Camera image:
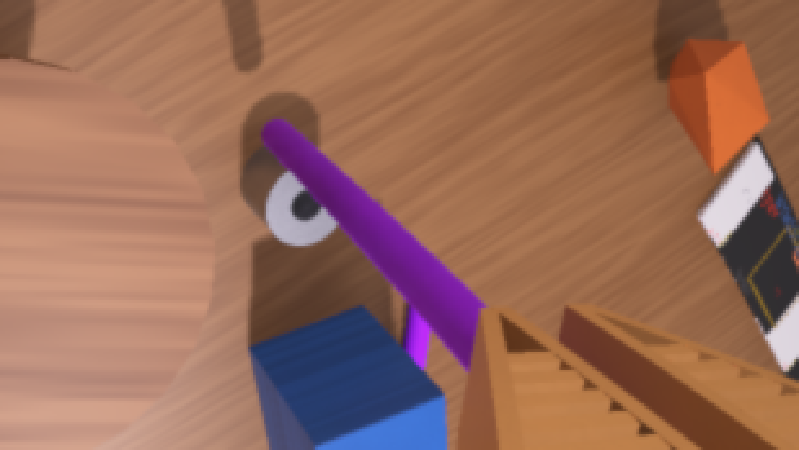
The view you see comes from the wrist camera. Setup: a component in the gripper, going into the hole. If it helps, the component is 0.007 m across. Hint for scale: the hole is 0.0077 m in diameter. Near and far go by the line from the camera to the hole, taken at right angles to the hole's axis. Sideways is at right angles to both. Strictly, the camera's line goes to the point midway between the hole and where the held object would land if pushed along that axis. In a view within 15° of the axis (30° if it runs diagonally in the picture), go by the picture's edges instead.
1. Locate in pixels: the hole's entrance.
[306, 205]
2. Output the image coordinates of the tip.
[277, 134]
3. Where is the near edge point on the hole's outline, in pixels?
[295, 195]
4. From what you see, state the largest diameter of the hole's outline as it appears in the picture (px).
34 px
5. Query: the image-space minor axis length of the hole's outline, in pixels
29 px
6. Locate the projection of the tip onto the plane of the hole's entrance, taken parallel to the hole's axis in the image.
[275, 133]
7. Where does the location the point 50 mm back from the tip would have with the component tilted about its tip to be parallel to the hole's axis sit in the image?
[387, 225]
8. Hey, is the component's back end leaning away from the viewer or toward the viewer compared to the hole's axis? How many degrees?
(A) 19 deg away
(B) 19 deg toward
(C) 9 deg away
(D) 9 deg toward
D
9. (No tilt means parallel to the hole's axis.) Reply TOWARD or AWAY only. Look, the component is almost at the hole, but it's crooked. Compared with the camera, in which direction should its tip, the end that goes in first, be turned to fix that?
TOWARD
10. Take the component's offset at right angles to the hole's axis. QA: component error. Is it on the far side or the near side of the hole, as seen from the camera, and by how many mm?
Near side, 17.8 mm
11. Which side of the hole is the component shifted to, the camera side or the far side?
The camera side, 17.8 mm.
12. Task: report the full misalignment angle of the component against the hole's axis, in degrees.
10 deg
